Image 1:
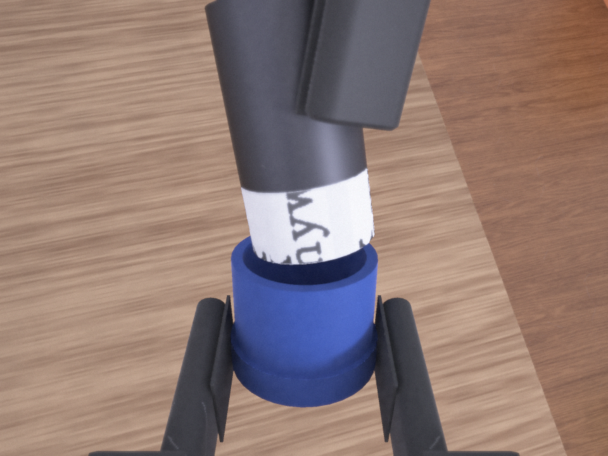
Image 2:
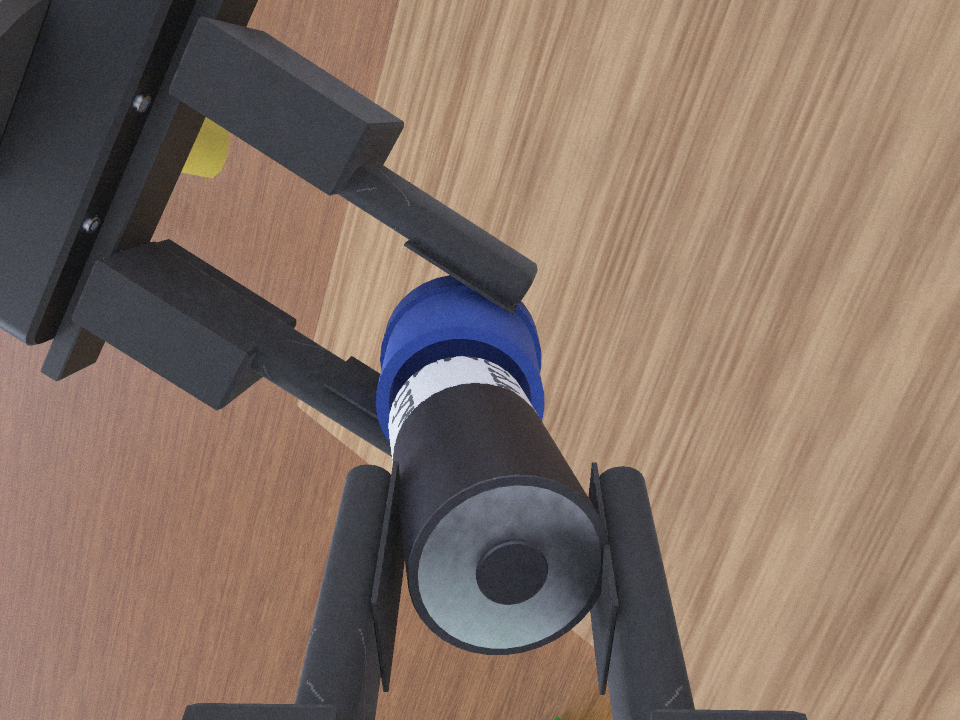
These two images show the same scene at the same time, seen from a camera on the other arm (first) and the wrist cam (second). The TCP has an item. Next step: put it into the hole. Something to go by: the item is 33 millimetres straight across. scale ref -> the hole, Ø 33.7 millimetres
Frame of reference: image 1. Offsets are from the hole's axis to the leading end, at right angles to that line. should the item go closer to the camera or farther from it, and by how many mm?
closer to the camera, 1.4 mm
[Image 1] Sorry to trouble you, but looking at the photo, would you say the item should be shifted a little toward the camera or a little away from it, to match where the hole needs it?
toward
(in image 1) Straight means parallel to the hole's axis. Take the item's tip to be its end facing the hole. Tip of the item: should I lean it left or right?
Left.
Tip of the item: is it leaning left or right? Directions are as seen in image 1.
Right.
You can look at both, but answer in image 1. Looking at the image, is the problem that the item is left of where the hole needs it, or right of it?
It's right of it.
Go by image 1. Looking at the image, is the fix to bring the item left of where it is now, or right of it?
The fix is to bring it left.
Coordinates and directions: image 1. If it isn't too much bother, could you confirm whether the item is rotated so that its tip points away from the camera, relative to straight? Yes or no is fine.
No
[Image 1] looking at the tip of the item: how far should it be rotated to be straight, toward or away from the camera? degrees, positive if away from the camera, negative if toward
+4°
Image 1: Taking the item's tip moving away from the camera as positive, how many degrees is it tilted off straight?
-4°
